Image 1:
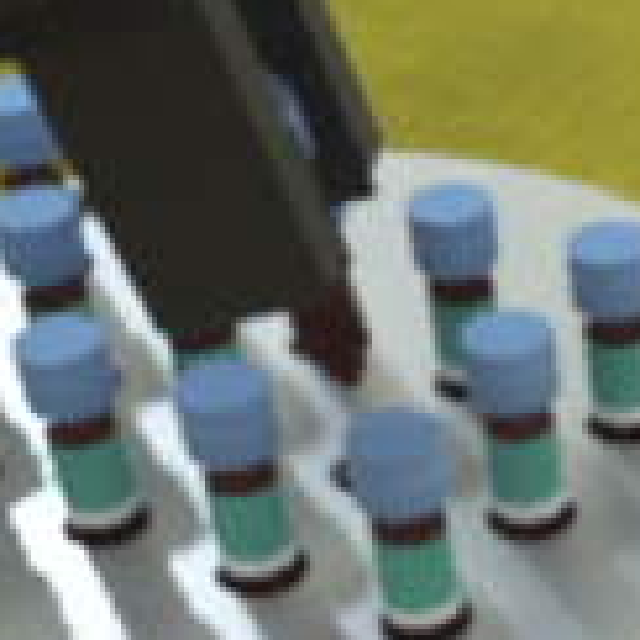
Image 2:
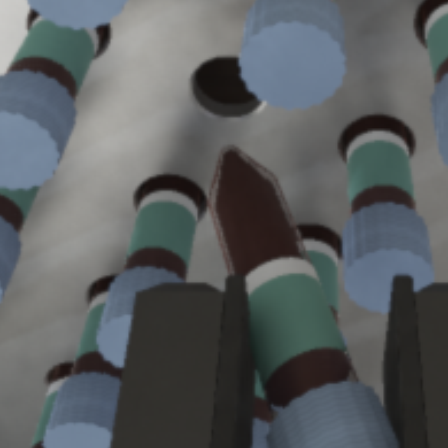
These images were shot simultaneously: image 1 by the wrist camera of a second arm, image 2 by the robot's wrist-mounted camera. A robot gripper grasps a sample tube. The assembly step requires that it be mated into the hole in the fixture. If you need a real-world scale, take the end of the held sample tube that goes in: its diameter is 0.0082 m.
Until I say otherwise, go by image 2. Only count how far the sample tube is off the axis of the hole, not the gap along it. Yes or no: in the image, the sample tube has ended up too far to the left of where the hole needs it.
No
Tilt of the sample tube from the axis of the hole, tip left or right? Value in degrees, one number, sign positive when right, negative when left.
-19.1
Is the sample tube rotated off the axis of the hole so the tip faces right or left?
left
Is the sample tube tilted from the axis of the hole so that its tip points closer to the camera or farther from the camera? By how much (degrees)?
closer, 0.2°
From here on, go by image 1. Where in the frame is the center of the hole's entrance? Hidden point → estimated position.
(373, 469)
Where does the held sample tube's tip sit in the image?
(353, 384)
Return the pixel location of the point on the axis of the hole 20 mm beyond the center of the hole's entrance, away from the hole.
(345, 318)
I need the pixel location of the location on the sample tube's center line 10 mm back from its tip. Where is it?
(329, 325)
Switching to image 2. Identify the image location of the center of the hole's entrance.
(229, 89)
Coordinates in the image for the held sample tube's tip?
(228, 151)
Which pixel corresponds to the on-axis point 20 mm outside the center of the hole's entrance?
(212, 196)
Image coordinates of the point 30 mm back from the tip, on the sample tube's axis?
(306, 371)
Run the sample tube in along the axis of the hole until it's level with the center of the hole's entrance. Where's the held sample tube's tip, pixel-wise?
(237, 90)
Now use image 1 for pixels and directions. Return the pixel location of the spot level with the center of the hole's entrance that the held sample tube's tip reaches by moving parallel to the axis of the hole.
(370, 475)
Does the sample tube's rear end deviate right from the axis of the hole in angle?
no
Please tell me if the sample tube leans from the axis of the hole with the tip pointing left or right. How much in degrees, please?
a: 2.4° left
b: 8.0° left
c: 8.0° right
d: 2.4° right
c
